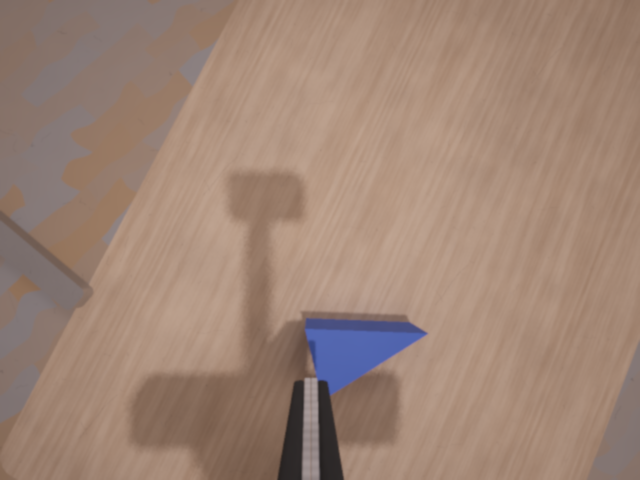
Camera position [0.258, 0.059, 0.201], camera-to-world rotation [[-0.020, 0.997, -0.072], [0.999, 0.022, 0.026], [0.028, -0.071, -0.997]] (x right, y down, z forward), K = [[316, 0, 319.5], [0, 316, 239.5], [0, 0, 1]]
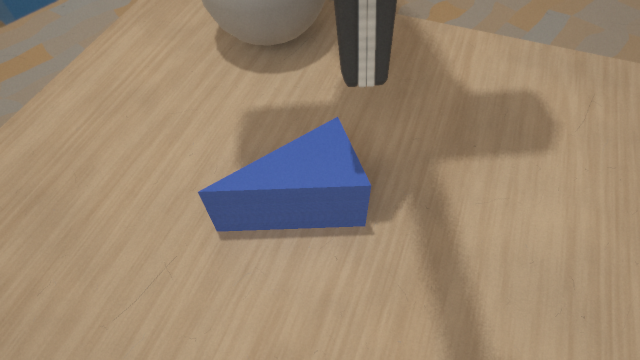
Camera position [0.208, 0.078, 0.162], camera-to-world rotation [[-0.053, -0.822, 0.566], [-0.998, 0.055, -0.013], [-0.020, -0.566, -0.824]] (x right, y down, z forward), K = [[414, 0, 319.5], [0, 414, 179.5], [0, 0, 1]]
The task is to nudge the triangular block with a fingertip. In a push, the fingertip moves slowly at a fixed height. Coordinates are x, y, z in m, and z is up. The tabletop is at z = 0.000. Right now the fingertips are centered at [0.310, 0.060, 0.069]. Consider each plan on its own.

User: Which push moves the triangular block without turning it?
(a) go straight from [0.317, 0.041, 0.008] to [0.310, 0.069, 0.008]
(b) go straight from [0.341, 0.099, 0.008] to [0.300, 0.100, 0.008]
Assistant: (a)

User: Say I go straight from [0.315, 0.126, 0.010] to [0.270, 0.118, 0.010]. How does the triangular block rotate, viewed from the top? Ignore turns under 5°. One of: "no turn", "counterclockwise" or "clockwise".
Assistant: counterclockwise

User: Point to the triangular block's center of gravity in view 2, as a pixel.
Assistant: [305, 185]
